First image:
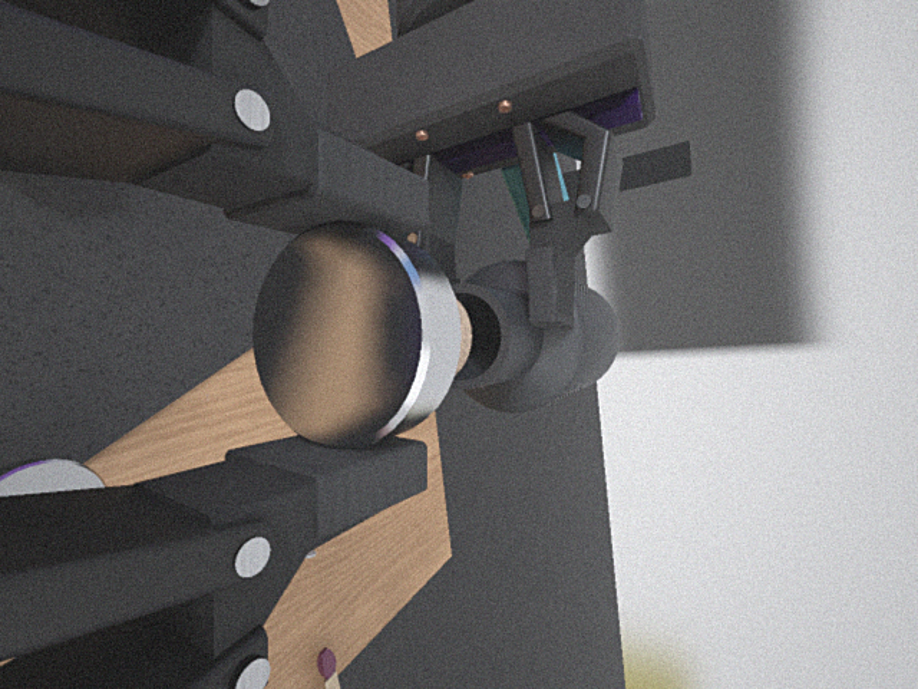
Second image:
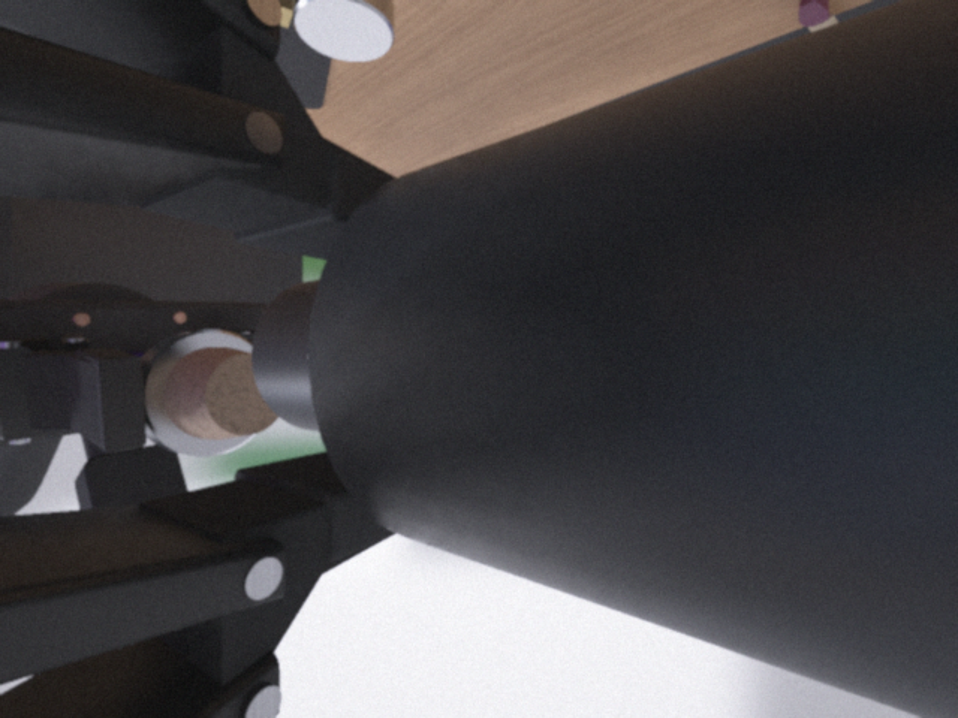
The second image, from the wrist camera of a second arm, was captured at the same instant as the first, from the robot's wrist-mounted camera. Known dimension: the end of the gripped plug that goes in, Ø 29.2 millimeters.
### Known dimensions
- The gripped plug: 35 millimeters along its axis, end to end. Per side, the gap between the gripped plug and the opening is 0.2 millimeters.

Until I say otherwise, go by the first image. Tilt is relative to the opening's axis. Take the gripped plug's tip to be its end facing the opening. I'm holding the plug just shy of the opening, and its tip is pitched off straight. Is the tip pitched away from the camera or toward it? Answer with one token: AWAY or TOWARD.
AWAY
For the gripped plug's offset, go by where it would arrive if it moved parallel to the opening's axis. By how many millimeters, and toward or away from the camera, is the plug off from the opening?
11.3 mm toward the camera.
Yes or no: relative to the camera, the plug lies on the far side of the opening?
No
